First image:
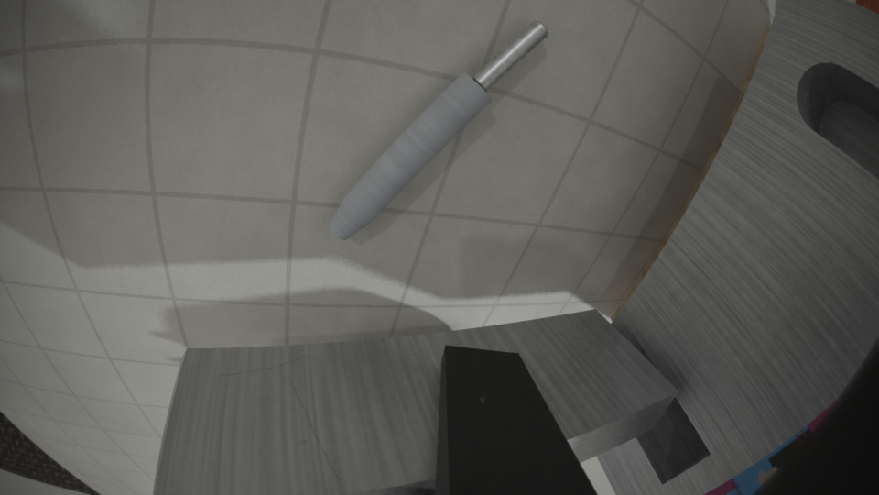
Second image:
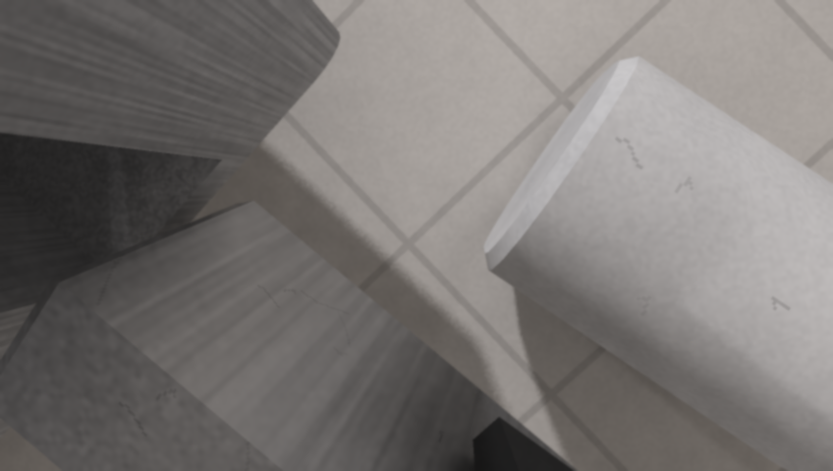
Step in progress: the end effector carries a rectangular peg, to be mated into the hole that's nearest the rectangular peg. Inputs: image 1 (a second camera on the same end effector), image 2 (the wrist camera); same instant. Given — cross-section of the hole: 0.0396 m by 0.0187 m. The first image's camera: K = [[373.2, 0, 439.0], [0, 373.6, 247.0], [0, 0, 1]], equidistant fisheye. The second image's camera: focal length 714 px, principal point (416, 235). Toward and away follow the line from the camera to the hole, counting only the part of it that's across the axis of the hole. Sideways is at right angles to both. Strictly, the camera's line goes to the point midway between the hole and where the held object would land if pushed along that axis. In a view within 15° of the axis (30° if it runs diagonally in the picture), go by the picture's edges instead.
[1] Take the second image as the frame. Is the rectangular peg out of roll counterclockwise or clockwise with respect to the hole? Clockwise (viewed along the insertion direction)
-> Counterclockwise
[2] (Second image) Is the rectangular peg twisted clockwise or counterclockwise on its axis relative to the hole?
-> Counterclockwise
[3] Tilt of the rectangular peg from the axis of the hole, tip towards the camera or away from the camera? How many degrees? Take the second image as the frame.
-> 1.2 deg away
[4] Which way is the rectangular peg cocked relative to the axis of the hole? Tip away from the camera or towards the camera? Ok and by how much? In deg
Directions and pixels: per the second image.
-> 1.2 deg away
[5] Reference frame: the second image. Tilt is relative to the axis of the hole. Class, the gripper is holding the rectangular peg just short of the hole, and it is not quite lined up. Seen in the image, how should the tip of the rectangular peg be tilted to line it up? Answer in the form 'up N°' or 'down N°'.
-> up 2.9°
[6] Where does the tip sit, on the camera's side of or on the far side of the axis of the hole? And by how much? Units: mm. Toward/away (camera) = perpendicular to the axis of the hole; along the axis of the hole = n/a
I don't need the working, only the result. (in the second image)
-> 13.8 mm to the far side
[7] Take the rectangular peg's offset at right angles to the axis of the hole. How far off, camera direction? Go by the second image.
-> 13.8 mm too far from the camera.
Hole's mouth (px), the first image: (649, 410)
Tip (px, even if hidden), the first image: (627, 365)
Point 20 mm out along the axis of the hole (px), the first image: (598, 432)
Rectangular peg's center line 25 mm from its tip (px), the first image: (554, 388)
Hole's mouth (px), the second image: (66, 232)
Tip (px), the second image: (136, 274)
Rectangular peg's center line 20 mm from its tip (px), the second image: (286, 400)
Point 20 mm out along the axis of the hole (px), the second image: (242, 397)
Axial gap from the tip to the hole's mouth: 3.0 mm
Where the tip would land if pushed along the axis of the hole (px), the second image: (114, 254)
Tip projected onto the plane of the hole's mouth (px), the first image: (633, 363)
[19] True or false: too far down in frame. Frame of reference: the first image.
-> False
